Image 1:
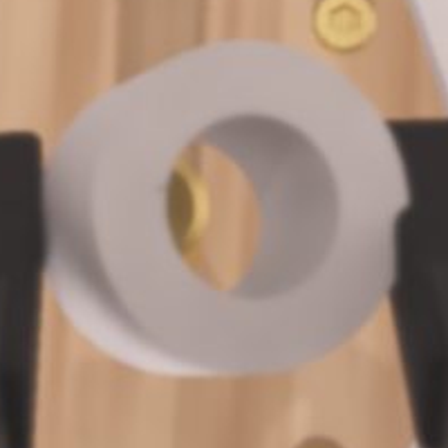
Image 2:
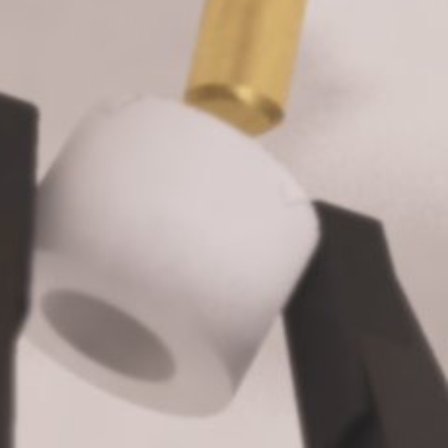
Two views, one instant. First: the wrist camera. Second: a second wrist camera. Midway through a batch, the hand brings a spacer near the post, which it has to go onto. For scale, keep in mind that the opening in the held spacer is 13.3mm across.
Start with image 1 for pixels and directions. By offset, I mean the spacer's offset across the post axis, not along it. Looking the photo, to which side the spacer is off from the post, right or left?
Right
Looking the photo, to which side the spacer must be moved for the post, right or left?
Left
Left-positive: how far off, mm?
-2.5 mm
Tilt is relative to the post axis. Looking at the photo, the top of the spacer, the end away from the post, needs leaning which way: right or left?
left
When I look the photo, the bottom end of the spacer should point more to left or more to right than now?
right
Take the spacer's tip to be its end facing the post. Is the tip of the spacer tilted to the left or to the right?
The tip is tilted to the left.
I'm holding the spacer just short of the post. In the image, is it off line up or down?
down
